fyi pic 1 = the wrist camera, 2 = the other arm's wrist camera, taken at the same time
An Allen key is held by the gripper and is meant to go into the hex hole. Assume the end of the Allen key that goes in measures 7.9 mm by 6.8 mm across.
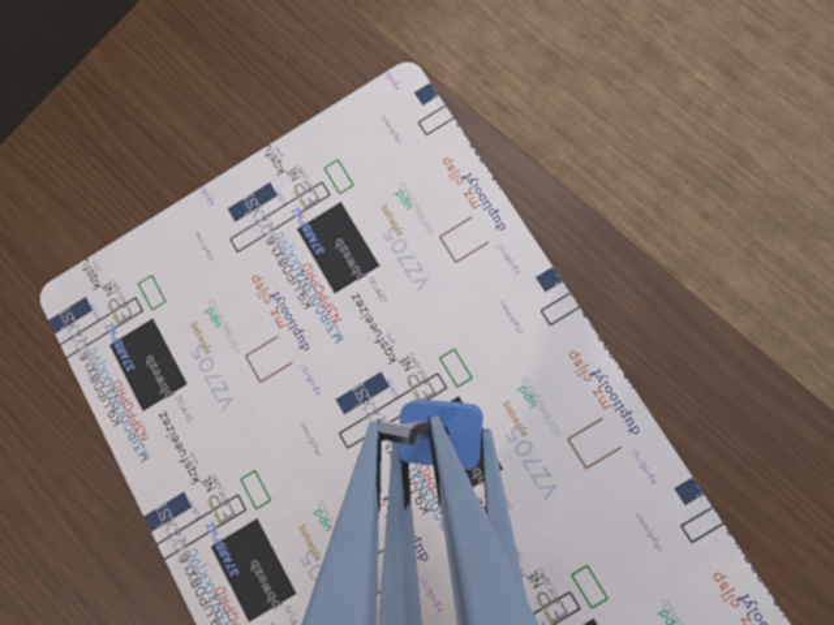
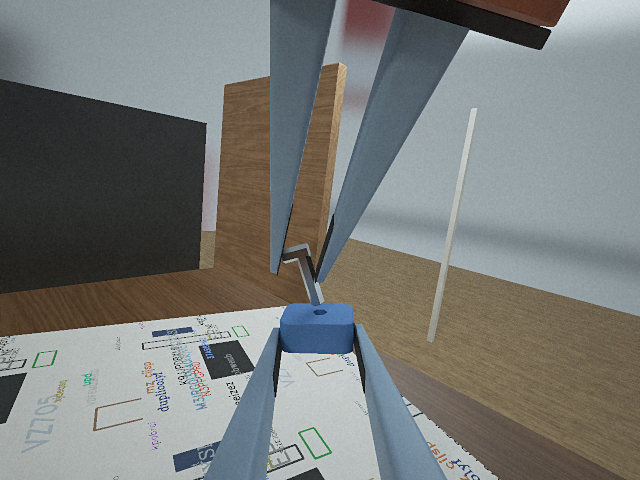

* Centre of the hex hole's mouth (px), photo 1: (441, 433)
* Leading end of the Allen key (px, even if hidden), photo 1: (437, 425)
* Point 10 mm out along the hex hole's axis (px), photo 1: (437, 437)
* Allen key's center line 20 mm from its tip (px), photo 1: (417, 430)
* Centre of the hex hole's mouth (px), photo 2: (320, 312)
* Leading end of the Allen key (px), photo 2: (317, 303)
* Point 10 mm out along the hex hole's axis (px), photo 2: (319, 294)
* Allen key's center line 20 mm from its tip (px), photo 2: (307, 270)
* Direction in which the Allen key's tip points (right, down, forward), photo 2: [0.29, 0.95, 0.15]
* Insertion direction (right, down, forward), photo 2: [0.02, 0.98, 0.19]
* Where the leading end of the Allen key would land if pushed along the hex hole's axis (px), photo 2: (318, 309)
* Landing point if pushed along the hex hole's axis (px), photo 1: (438, 423)
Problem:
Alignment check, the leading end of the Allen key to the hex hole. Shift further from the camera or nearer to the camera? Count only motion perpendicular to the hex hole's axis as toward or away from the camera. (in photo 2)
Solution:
Nearer
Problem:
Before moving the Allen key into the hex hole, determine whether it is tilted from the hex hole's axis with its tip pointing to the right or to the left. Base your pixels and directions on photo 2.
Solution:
Right
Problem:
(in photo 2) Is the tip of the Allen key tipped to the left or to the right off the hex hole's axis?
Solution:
Right
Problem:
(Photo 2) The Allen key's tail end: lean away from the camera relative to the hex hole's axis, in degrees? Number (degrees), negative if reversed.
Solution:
+2
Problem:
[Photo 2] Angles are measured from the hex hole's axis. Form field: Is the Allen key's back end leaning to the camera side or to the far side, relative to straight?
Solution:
The back end leans 2° to the far side.
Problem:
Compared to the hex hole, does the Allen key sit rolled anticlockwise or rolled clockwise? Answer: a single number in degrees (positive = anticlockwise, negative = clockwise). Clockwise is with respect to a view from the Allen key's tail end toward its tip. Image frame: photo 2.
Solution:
-1
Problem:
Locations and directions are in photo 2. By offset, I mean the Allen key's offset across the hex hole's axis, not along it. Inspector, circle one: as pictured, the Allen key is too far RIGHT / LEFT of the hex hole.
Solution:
Left
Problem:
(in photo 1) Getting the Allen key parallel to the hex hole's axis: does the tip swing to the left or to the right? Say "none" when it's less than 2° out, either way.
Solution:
Left
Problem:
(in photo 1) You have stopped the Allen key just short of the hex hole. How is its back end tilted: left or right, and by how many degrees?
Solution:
Left, 16°
